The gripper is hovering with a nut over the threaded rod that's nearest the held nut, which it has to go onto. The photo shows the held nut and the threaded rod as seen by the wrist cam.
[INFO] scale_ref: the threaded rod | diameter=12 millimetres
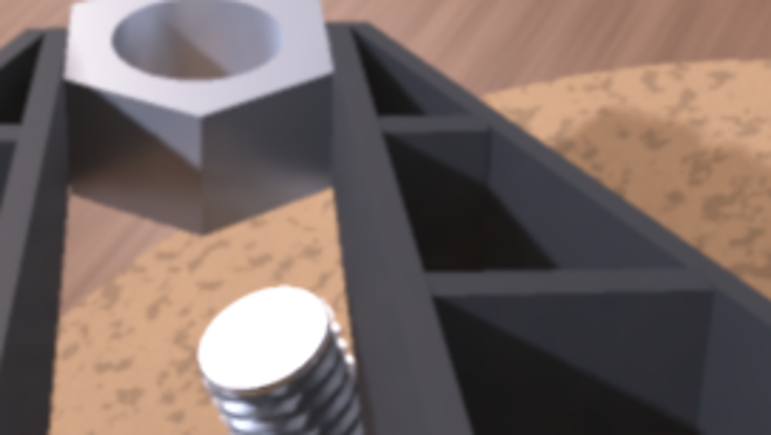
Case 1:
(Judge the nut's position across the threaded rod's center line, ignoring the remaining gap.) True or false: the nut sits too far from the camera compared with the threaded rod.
False
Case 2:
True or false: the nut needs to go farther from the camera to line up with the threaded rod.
True
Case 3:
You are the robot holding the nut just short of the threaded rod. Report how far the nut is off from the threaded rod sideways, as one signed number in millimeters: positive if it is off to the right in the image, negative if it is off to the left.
+1.6 mm
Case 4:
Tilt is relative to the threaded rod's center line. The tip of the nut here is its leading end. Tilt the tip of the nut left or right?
Right
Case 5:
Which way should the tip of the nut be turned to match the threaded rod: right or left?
Right
